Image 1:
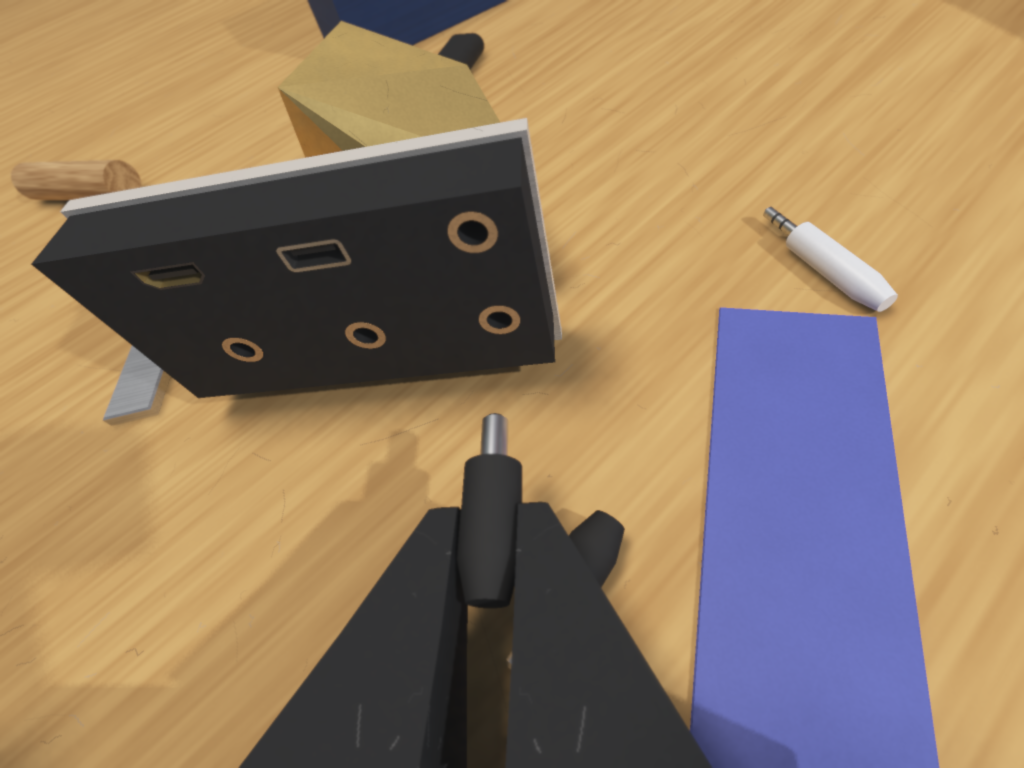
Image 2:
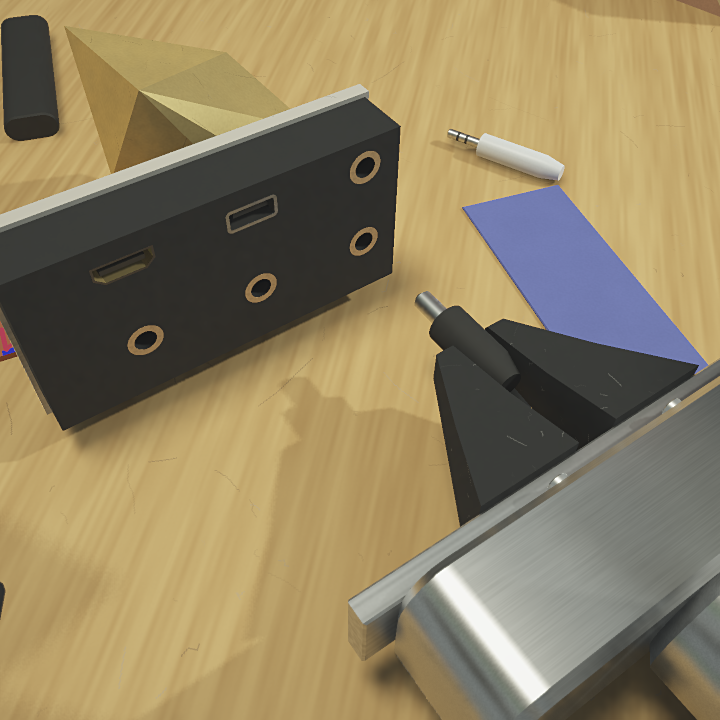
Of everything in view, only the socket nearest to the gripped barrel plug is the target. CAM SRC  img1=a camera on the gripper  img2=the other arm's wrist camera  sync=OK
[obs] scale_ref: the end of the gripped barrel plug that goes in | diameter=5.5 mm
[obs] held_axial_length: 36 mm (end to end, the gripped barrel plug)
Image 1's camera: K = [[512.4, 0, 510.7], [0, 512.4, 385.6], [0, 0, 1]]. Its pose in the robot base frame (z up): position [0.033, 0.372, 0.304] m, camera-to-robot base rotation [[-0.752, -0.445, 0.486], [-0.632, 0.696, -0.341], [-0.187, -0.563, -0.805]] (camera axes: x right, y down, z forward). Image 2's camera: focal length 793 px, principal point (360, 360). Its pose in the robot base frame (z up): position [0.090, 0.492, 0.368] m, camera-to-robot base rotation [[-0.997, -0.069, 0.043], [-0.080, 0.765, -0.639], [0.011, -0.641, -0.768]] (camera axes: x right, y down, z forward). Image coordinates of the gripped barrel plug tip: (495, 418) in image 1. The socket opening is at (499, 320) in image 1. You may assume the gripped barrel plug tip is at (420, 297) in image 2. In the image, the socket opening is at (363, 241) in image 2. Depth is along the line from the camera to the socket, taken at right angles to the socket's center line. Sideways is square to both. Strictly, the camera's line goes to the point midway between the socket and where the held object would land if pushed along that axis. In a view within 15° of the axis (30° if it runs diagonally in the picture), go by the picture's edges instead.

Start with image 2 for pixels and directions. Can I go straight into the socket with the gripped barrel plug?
Yes. It's lined up and straight, so slide it straight in.

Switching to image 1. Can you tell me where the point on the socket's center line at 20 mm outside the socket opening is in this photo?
(496, 390)

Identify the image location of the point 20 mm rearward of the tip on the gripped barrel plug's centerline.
(491, 511)

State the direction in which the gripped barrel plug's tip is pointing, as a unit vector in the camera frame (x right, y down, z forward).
[0.02, -0.82, 0.57]

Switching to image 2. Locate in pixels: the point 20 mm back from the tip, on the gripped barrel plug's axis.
(468, 344)

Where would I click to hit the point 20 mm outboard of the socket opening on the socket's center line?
(405, 282)

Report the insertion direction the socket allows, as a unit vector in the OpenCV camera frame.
[-0.57, -0.64, 0.52]

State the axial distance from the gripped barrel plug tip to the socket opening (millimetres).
27

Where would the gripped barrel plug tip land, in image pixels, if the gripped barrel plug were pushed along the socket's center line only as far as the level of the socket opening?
(363, 241)

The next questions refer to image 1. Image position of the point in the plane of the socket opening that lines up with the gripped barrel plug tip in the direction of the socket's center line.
(499, 320)
